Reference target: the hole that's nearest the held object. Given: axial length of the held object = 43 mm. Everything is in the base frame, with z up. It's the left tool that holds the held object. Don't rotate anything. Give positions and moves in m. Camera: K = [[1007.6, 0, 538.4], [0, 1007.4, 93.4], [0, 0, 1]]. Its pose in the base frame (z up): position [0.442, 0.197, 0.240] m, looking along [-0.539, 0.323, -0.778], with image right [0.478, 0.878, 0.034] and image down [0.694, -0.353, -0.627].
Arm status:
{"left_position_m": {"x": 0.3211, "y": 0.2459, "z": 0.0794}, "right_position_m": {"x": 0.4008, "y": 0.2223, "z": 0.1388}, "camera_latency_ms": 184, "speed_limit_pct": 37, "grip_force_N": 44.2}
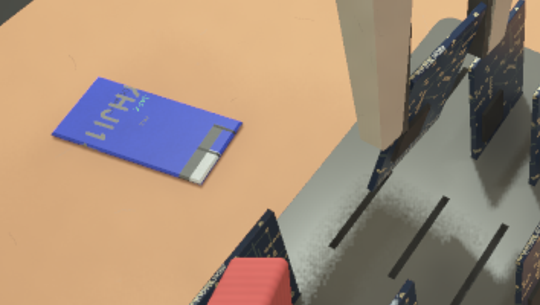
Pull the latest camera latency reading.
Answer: 184 ms
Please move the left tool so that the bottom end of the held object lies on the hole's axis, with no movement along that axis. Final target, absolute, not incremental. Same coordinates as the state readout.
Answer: {"x": 0.3243, "y": 0.2464, "z": 0.0794}
